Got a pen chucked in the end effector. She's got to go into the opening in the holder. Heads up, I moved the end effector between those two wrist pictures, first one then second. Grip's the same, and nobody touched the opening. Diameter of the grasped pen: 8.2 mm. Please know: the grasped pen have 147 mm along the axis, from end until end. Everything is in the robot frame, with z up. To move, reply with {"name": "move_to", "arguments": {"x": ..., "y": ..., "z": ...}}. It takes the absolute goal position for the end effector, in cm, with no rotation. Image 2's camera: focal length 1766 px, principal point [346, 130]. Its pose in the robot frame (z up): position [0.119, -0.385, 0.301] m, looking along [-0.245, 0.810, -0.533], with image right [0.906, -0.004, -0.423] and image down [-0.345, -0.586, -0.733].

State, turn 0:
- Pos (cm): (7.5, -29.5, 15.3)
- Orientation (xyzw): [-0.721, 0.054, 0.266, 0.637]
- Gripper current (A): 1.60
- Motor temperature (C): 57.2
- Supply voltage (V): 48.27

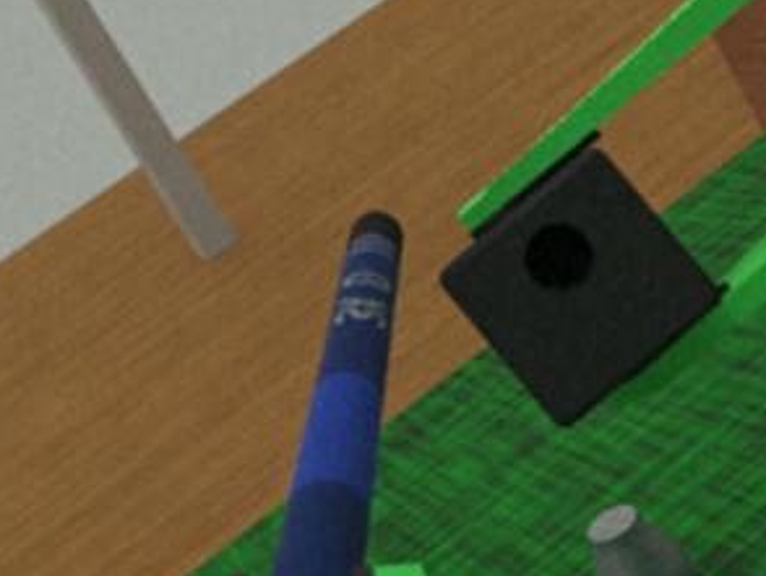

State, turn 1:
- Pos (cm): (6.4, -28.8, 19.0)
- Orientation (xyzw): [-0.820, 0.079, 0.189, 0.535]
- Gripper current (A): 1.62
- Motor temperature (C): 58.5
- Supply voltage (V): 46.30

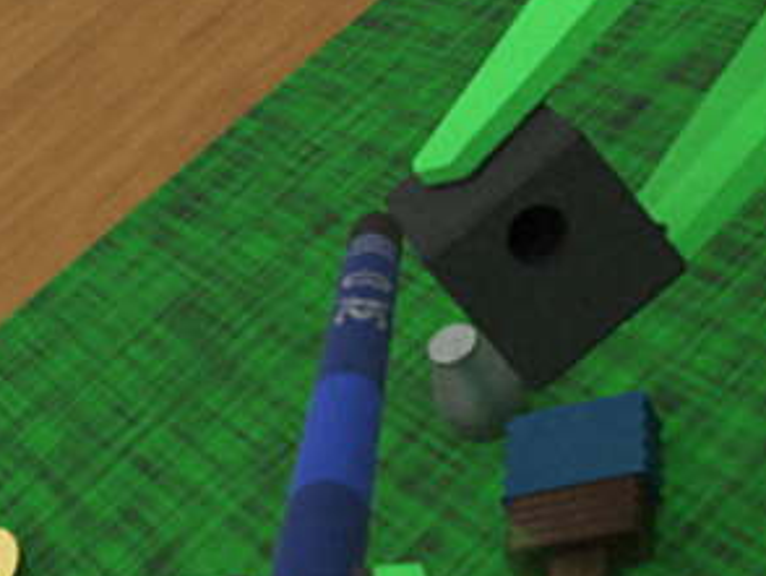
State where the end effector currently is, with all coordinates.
(6.4, -28.8, 19.0)
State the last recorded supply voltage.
46.30 V
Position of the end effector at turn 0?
(7.5, -29.5, 15.3)
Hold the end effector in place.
{"name": "move_to", "arguments": {"x": 6.4, "y": -28.8, "z": 19.0}}
